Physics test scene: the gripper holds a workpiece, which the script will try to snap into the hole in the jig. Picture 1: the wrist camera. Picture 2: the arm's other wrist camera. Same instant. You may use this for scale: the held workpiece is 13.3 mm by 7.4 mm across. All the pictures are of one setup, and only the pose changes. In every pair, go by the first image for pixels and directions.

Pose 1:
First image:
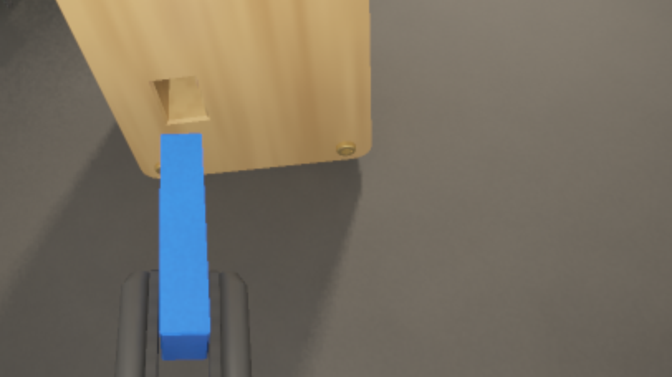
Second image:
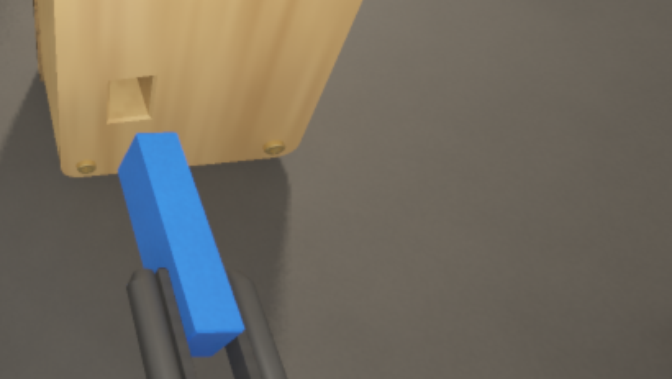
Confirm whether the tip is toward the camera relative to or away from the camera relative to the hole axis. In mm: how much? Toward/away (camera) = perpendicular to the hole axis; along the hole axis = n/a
Away, 0.2 mm
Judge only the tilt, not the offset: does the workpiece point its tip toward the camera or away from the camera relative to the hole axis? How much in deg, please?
Toward, 1°
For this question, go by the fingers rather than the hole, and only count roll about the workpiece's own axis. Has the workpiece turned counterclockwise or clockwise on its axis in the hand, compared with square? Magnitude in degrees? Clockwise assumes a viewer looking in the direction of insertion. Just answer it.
0°
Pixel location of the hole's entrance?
(180, 101)
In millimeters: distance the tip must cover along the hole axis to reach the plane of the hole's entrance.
11.3 mm

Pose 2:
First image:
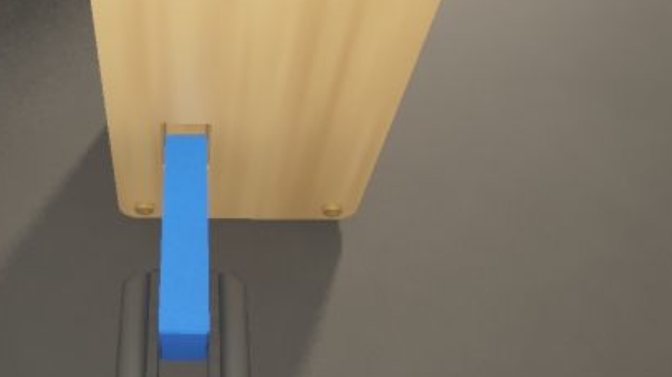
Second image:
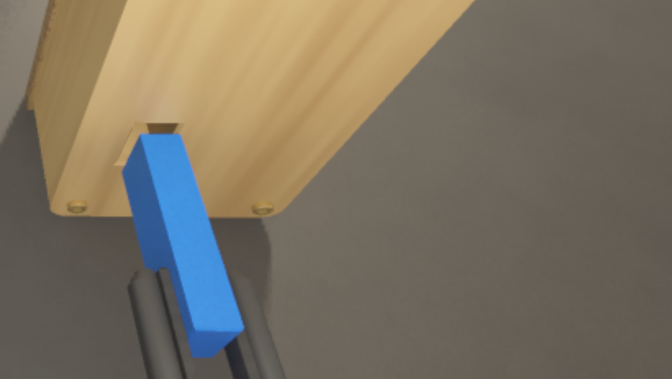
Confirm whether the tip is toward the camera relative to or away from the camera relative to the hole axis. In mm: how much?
Away, 0.1 mm
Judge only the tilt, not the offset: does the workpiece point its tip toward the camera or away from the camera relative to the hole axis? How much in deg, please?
0°
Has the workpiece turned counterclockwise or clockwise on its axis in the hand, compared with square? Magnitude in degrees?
0°
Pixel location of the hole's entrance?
(185, 146)
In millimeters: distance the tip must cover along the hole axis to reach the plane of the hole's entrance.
1.4 mm

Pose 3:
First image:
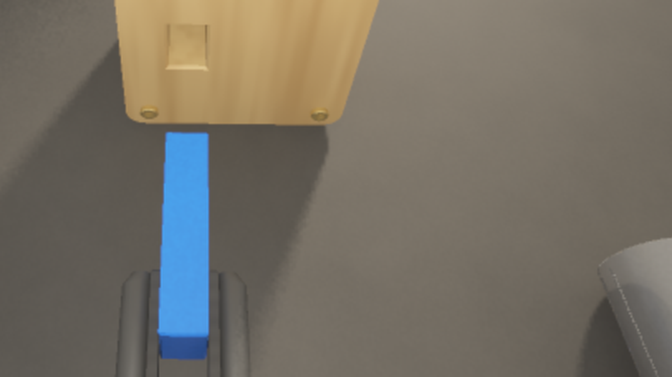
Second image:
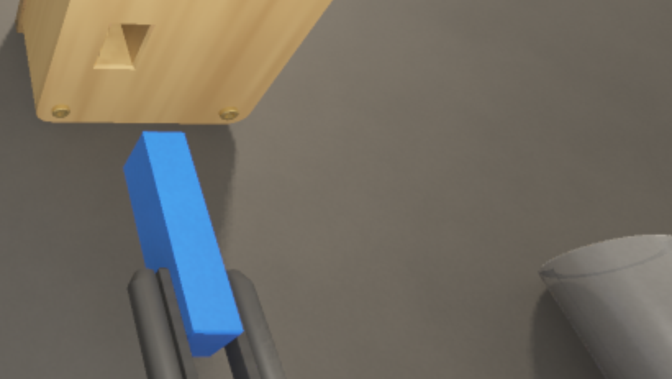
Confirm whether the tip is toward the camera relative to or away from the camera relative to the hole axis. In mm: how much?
0.0 mm
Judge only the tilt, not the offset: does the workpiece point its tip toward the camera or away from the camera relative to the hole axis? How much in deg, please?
Toward, 1°
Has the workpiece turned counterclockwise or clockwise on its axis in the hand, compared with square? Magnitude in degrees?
0°
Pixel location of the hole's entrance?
(187, 47)
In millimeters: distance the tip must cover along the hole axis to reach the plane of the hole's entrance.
24.5 mm

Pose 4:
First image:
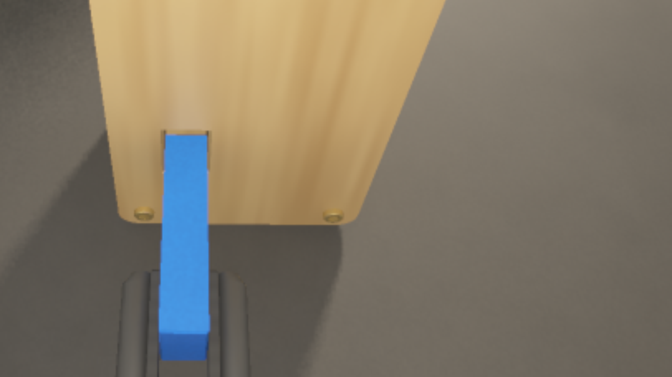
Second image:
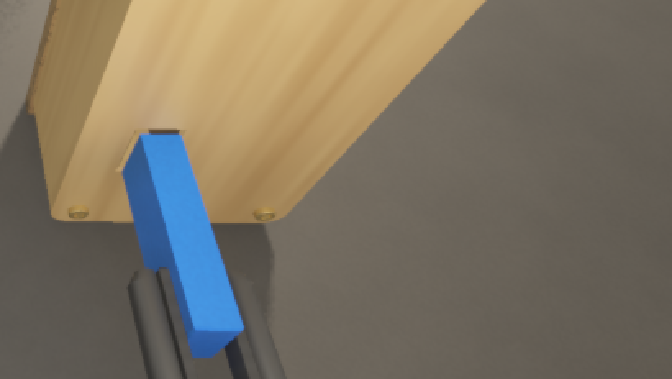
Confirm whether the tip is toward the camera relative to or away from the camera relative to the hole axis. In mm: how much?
0.0 mm
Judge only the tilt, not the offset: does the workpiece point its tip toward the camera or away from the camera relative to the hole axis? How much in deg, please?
0°
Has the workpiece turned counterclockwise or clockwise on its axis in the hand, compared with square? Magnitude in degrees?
0°
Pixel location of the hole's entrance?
(186, 152)
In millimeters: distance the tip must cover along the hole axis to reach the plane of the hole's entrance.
0.1 mm
